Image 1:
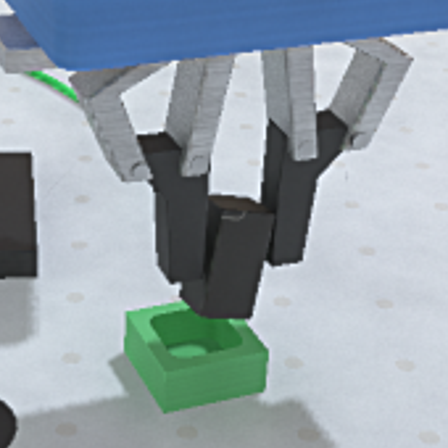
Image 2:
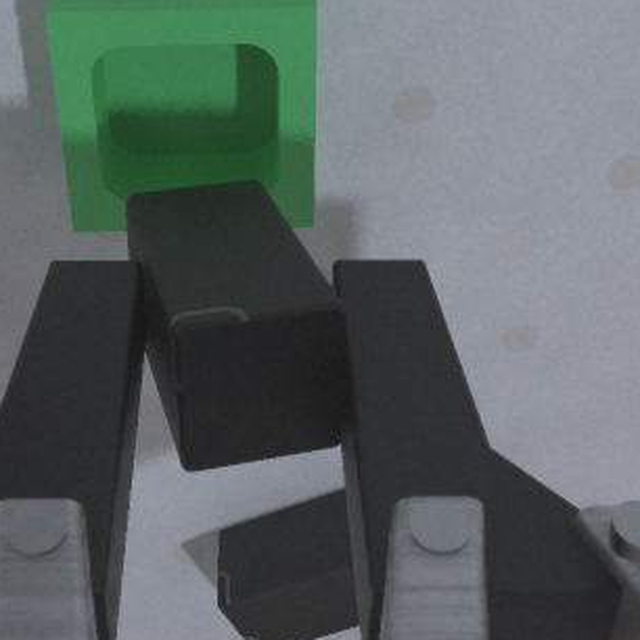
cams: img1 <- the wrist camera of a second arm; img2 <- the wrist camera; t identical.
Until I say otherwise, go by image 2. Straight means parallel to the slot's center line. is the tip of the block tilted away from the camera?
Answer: yes
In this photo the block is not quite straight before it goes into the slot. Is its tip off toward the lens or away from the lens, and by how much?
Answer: Away from the lens, 11°
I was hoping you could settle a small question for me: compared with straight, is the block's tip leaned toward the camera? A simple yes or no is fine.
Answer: No
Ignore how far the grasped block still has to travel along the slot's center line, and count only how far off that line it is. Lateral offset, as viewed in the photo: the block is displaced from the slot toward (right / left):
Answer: Right
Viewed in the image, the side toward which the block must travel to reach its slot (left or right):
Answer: Left
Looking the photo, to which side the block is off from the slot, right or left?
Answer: Right
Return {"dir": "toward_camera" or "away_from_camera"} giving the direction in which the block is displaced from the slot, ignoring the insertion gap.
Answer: {"dir": "away_from_camera"}
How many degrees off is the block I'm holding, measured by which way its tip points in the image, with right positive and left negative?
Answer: -13°
